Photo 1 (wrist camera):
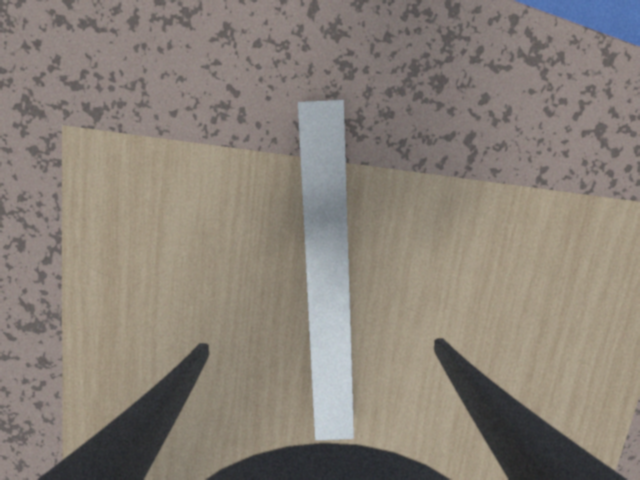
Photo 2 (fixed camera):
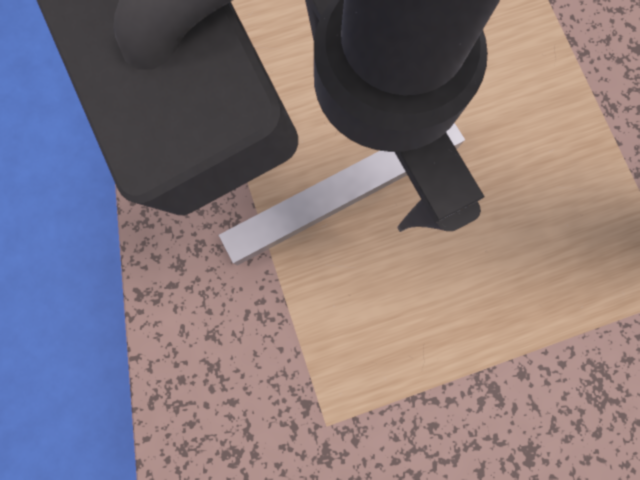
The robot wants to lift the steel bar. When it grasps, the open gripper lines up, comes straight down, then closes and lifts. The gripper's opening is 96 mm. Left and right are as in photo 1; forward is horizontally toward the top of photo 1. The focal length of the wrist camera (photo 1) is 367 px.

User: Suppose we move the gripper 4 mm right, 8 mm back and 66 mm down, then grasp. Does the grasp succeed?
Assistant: Yes.

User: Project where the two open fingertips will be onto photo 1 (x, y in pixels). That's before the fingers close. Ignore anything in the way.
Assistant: (248, 309) and (406, 306)

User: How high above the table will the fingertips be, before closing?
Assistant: 15 mm
